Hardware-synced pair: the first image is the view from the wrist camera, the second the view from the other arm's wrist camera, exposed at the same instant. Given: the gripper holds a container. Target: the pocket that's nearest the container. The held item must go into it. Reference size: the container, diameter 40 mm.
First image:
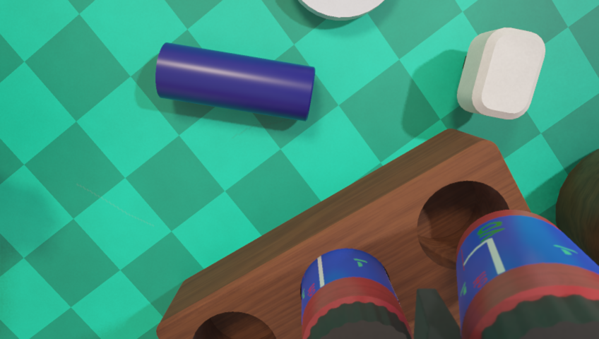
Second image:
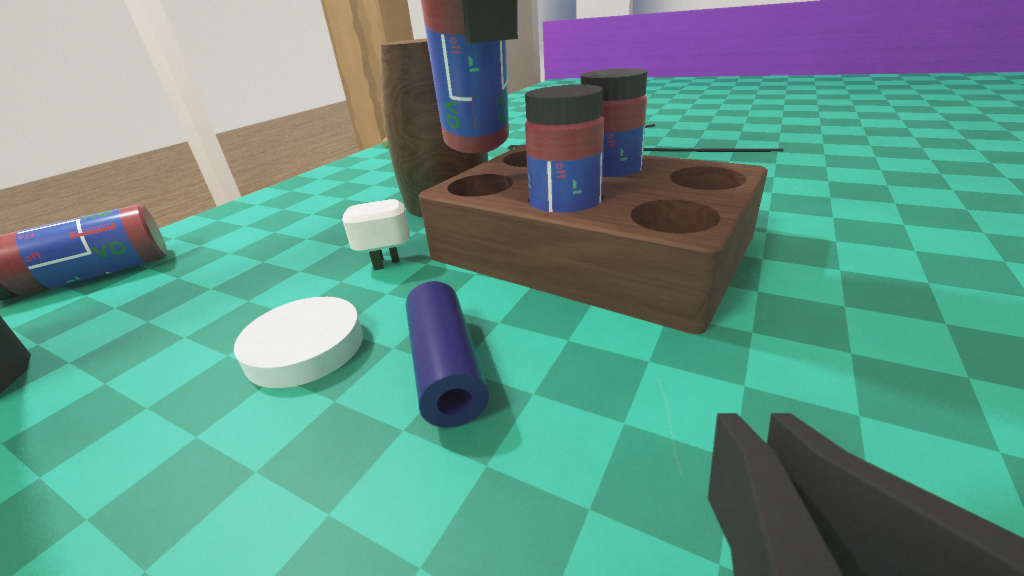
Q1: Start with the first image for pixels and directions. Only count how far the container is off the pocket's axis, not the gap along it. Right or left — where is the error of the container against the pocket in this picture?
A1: Right
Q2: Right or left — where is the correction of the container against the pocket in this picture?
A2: Left
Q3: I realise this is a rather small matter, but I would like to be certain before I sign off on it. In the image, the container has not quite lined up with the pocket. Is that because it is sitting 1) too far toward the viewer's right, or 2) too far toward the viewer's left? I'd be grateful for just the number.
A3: 1
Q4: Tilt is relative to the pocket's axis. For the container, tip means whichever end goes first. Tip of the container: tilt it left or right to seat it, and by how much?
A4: Left by 19°
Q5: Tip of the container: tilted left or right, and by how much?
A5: Right by 19°
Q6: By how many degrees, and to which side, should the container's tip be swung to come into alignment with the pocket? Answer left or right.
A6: 19 degrees, left
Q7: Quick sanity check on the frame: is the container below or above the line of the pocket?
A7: Below
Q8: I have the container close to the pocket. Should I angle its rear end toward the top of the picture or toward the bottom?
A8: Bottom
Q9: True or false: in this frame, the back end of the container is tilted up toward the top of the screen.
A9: True
